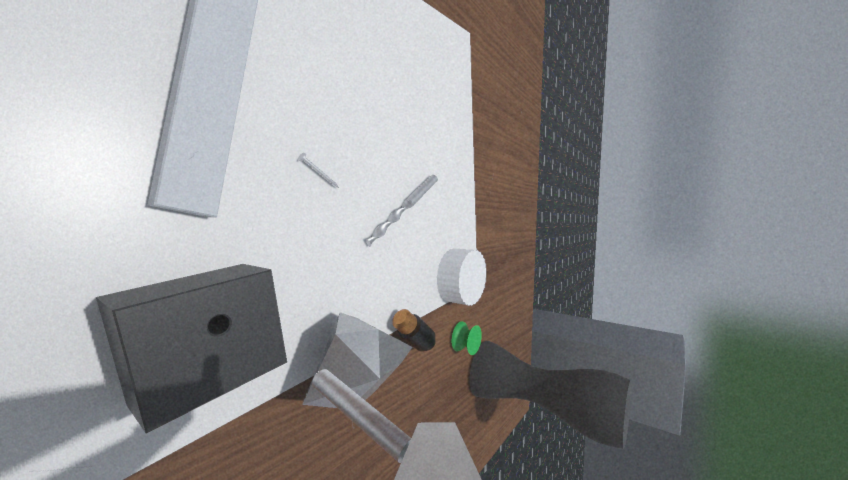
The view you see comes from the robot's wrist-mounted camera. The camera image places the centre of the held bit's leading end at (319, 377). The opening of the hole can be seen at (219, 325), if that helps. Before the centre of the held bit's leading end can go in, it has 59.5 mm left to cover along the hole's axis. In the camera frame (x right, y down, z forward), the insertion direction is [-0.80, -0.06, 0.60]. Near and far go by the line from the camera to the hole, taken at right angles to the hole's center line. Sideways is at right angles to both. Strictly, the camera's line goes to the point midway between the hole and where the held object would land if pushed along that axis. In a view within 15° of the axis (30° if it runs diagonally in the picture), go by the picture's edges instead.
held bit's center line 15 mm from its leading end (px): (355, 408)
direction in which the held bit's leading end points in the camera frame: [-0.79, -0.30, 0.54]
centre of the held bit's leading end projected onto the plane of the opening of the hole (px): (227, 331)
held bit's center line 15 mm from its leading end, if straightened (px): (355, 395)
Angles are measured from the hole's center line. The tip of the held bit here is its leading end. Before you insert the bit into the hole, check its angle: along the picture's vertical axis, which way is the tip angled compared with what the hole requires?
Up
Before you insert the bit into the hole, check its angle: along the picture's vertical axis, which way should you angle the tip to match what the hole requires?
Down
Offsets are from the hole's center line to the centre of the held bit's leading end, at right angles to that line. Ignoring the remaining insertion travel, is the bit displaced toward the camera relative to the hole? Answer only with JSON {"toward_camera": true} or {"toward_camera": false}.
{"toward_camera": false}
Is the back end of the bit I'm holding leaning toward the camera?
No.
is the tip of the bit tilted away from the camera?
no
